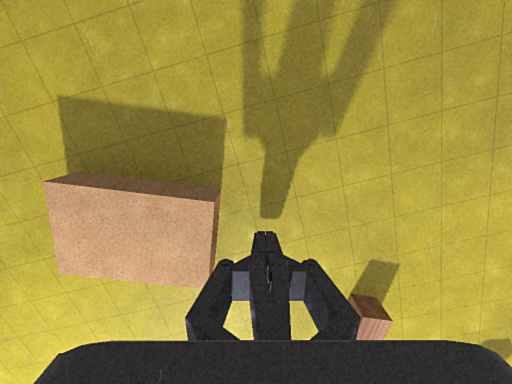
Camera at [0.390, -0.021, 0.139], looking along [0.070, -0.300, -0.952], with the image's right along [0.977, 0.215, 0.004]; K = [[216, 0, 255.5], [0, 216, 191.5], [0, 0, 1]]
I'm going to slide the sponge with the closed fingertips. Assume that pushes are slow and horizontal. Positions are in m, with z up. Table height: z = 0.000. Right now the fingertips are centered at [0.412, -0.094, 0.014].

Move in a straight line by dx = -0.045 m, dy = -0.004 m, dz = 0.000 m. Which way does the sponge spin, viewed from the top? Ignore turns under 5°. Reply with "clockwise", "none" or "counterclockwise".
none

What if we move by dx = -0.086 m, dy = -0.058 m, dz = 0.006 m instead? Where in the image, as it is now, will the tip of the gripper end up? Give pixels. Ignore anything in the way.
[124, 299]
